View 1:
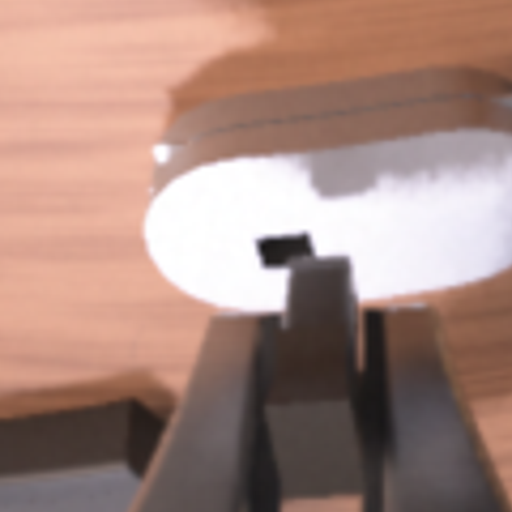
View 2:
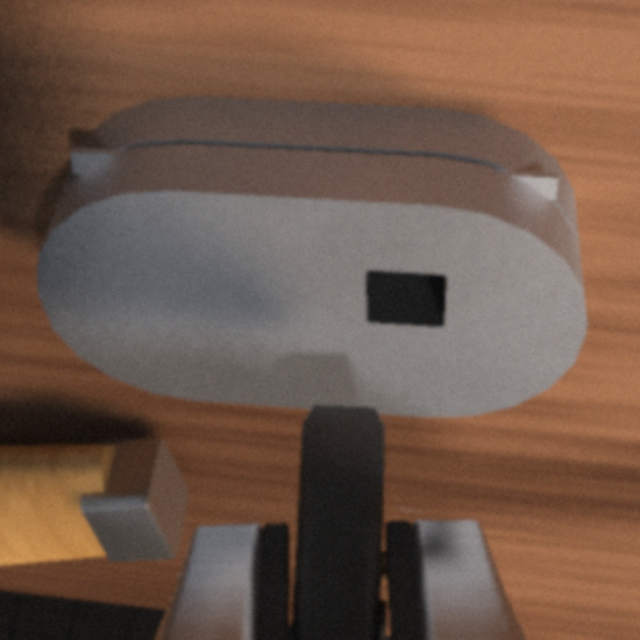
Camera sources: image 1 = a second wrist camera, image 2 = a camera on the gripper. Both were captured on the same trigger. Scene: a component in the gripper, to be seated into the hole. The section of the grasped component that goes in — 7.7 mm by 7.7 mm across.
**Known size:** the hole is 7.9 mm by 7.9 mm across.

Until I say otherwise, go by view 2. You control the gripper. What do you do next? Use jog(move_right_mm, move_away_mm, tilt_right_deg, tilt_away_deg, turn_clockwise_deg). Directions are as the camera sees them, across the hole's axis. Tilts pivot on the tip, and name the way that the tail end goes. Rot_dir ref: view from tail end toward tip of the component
jog(5.1, -5.7, -3, -20, -1)
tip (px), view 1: (324, 274)
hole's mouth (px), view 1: (285, 251)
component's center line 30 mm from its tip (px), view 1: (317, 423)
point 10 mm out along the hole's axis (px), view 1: (288, 308)
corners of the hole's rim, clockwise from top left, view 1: (251, 236), (310, 230), (319, 265), (262, 272)
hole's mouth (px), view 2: (405, 299)
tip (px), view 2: (345, 414)
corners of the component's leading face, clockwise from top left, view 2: (313, 404), (376, 407), (375, 424), (315, 421)
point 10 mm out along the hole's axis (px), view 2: (401, 388)
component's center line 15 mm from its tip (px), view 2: (338, 594)
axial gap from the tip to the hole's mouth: 9.4 mm
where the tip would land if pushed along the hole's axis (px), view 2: (352, 331)
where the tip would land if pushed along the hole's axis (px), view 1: (319, 221)
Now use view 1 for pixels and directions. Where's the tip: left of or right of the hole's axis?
right
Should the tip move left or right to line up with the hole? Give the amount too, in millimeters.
left, 4.7 mm
